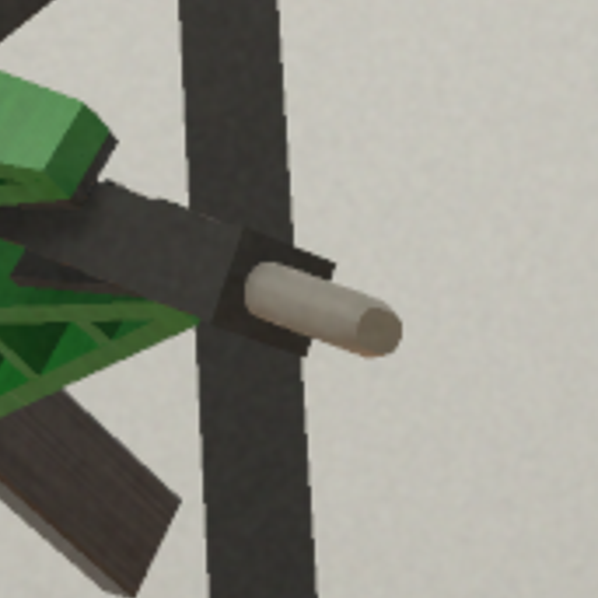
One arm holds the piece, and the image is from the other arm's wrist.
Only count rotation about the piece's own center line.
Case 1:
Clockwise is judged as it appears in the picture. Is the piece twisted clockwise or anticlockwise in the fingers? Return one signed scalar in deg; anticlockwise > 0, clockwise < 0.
20
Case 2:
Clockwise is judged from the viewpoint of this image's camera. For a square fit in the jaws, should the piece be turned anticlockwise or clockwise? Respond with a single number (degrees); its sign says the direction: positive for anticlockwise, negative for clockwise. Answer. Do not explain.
-20
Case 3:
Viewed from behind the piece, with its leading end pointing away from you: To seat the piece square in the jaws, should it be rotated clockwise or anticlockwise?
Anticlockwise
